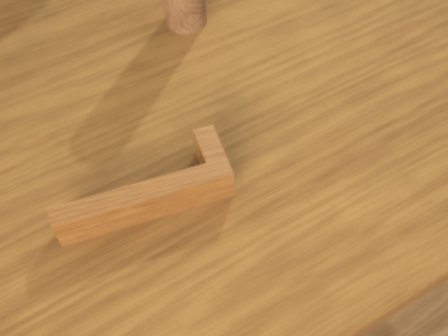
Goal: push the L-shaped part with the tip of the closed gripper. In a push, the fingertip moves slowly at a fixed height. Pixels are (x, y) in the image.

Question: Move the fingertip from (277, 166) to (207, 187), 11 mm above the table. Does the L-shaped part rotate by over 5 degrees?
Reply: No.
